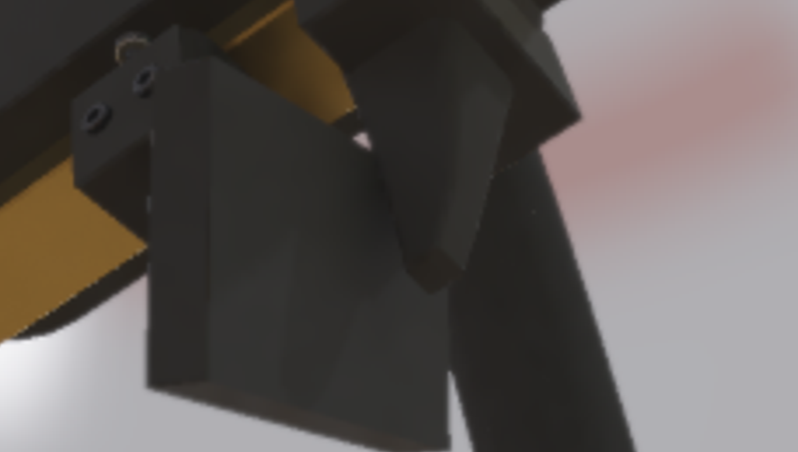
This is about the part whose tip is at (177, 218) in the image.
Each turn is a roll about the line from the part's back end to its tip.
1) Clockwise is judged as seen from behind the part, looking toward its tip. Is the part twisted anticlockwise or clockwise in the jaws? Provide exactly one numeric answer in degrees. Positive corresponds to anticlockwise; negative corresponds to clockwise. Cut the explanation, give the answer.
23

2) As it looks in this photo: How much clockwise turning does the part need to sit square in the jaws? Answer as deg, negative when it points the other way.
-23

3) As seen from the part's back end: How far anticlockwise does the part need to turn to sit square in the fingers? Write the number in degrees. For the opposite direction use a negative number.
-23
